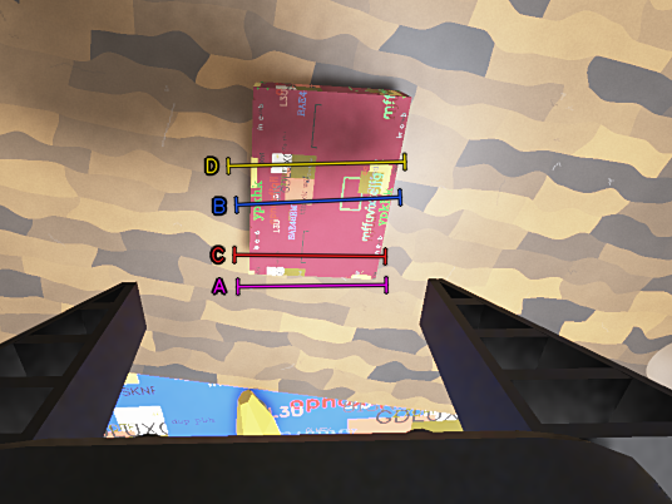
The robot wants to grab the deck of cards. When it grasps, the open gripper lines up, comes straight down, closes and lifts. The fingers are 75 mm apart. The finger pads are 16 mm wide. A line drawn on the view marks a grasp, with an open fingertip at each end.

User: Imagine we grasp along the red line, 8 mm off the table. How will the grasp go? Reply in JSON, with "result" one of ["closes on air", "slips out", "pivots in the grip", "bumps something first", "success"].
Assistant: {"result": "success"}
